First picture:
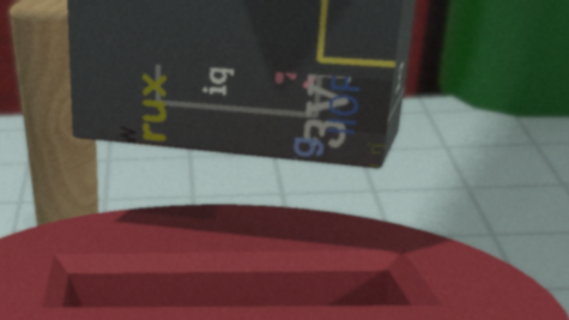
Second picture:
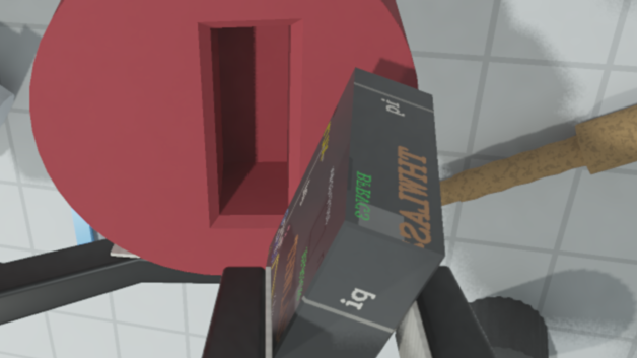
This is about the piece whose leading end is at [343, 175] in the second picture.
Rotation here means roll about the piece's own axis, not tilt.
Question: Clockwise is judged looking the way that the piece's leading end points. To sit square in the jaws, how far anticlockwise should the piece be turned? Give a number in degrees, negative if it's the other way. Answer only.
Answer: 20
